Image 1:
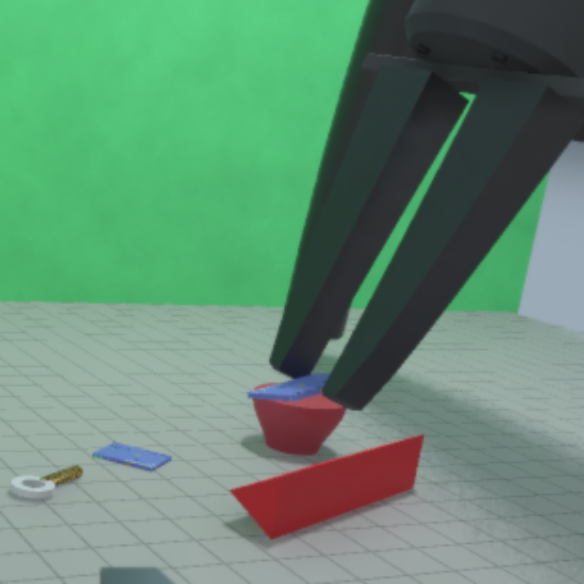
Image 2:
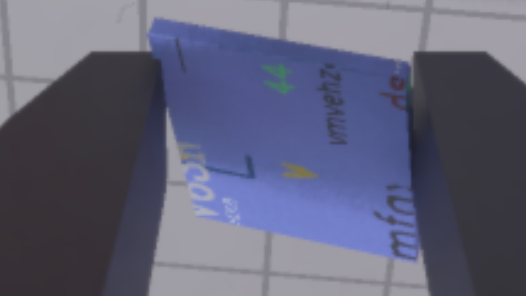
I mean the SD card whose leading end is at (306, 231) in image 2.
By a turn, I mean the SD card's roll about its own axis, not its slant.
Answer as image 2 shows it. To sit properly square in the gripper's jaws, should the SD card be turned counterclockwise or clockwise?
Counterclockwise

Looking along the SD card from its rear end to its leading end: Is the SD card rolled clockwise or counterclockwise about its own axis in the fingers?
Clockwise

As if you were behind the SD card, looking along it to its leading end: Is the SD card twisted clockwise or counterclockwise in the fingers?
Clockwise

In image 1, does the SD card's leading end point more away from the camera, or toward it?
Toward

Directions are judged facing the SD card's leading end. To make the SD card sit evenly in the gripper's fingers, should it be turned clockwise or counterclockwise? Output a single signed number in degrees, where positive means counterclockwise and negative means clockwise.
-16.3
